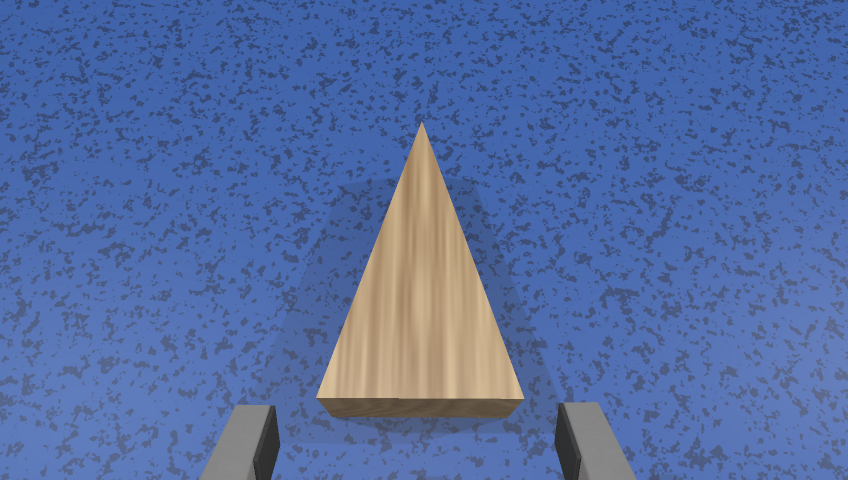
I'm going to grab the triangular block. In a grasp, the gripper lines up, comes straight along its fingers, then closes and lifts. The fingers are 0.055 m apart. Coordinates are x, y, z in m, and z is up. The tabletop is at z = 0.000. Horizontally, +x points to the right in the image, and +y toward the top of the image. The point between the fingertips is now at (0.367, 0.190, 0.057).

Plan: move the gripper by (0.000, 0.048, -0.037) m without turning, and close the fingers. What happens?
It's held firmly, and lifts cleanly.

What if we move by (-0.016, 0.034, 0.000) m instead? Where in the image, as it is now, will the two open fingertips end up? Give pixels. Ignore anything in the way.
(221, 263) and (470, 262)

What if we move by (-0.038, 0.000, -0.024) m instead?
(134, 439) and (370, 437)

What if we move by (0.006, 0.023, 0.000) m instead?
(317, 315) and (574, 313)
